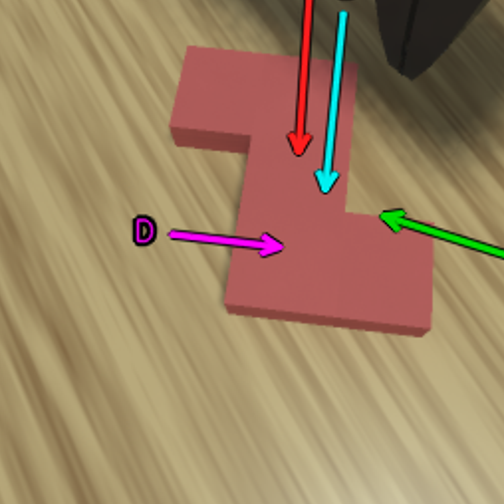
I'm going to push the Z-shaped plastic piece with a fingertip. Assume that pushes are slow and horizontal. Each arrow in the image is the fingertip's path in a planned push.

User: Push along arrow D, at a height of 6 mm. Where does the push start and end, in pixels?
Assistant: From [172, 234] to [279, 247]

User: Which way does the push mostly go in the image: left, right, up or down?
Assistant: right

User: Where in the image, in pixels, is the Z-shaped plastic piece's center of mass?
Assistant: [296, 181]

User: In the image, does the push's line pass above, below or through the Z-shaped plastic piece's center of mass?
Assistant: Below it

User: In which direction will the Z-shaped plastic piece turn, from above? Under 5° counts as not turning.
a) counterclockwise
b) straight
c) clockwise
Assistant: a
